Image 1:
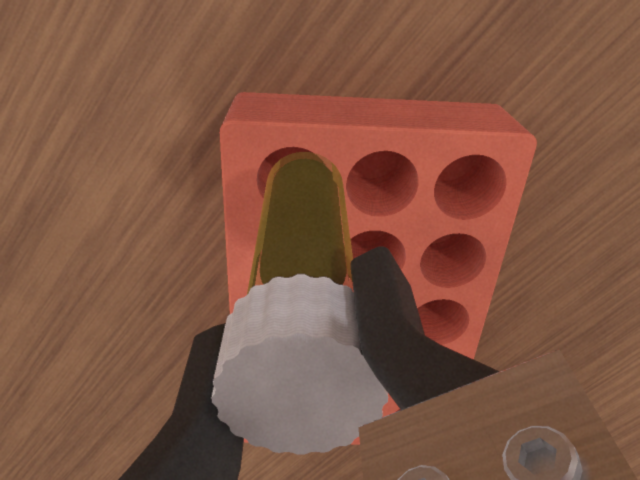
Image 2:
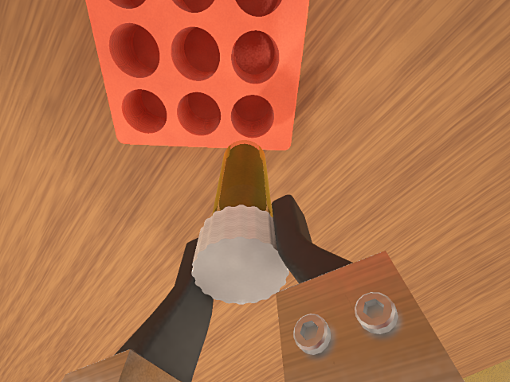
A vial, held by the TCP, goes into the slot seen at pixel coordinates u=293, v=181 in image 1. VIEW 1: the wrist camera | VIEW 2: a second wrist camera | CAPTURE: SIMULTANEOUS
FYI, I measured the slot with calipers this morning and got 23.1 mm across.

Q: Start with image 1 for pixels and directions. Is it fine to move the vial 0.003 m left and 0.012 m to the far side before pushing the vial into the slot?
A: Yes. It's already straight, so go ahead.

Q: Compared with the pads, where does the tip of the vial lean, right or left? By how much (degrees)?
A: 0°
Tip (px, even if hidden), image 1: (304, 186)
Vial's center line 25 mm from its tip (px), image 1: (303, 237)
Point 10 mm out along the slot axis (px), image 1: (292, 195)
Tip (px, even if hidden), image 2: (244, 159)
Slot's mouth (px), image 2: (252, 117)
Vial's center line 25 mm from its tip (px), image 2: (243, 186)
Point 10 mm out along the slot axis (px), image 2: (252, 123)
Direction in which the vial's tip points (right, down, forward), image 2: [-0.02, -0.52, 0.85]
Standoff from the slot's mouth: 0.028 m
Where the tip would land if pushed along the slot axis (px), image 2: (245, 137)
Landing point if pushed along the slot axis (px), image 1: (305, 146)

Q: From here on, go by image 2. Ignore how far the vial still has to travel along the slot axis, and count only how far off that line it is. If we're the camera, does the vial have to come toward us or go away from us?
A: toward us

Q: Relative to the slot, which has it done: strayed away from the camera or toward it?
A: away

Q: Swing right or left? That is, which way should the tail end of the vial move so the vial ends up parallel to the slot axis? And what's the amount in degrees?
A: 0°
